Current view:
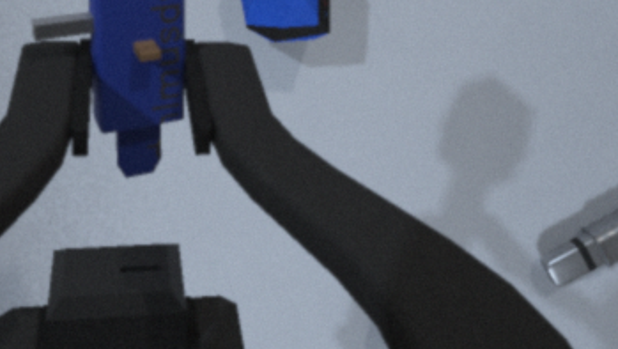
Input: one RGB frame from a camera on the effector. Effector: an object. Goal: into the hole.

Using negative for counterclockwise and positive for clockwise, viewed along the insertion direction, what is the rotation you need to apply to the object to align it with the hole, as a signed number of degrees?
+14°
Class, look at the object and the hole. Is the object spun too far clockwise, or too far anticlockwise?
anticlockwise
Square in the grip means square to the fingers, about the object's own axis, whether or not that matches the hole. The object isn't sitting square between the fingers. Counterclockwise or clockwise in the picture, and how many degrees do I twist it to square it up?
Clockwise, 14°
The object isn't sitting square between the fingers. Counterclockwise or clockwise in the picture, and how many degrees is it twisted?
Counterclockwise, 14°
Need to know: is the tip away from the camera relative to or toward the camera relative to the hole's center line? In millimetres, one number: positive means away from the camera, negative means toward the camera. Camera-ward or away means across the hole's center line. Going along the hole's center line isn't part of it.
-6
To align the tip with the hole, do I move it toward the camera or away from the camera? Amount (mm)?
Away, 6 mm
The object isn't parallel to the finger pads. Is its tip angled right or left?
Right
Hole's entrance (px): (140, 268)
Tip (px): (139, 174)
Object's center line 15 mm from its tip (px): (138, 82)
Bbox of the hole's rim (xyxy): [119, 264, 161, 272]
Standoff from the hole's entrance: 23 mm
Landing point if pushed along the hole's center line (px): (141, 294)
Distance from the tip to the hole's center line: 6 mm
